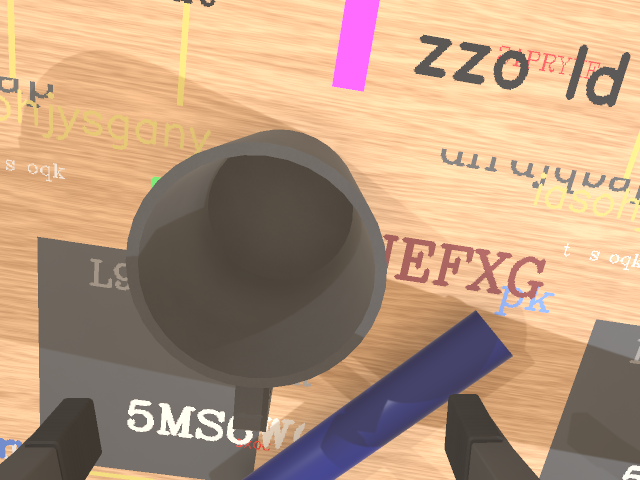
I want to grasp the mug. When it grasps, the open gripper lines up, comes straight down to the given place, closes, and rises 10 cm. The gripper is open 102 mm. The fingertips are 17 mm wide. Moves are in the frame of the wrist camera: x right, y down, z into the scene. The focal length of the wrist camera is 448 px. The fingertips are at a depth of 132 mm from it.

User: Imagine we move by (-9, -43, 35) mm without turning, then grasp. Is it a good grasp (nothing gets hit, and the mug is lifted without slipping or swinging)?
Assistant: Yes
